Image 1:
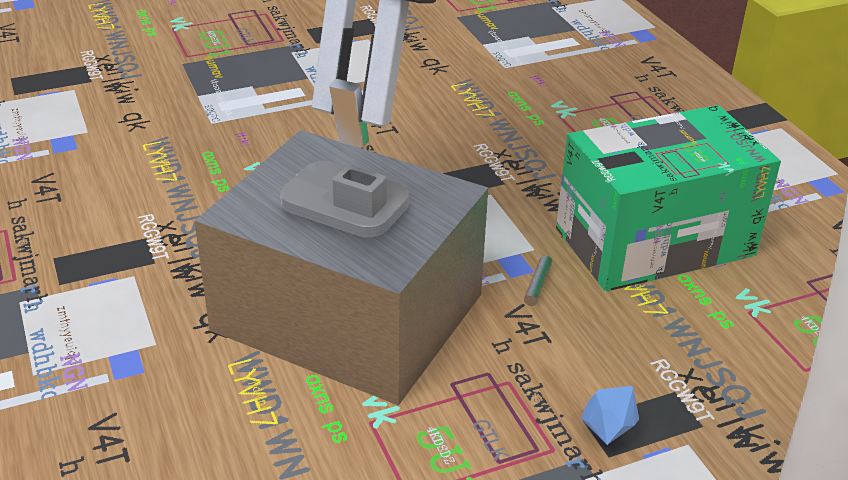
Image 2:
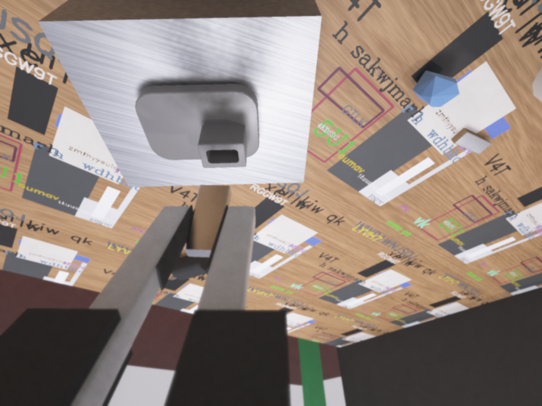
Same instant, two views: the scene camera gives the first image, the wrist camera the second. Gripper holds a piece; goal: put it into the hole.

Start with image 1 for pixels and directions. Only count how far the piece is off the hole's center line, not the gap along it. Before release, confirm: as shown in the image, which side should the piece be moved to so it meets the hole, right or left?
Right
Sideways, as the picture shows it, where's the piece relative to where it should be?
Too far left
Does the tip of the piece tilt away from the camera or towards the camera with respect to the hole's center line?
Away
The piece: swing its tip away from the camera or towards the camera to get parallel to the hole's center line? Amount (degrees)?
3 degrees towards
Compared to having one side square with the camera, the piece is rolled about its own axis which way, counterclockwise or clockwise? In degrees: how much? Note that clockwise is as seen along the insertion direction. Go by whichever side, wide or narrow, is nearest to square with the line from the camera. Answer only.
36 degrees clockwise
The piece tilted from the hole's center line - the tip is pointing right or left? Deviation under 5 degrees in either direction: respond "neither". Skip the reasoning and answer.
Right
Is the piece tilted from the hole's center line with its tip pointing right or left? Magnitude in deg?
7 degrees right
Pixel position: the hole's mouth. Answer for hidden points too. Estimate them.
[359, 177]
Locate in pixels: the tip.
[354, 141]
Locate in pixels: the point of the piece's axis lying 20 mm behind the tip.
[348, 106]
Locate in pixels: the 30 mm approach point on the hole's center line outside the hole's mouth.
[358, 125]
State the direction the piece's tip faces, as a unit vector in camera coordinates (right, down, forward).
[0.09, 0.75, 0.66]
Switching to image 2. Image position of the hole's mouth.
[222, 156]
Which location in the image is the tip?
[215, 189]
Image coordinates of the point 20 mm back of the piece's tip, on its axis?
[208, 227]
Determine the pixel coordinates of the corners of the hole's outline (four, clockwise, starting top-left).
[205, 150], [237, 149], [239, 162], [208, 163]
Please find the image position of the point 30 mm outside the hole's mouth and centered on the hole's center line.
[217, 202]
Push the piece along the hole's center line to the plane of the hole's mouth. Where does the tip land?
[219, 158]
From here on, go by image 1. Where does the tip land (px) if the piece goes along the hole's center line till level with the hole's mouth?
[354, 177]
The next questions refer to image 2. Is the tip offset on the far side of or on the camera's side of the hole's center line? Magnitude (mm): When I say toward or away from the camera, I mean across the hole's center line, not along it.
1.7 mm to the far side
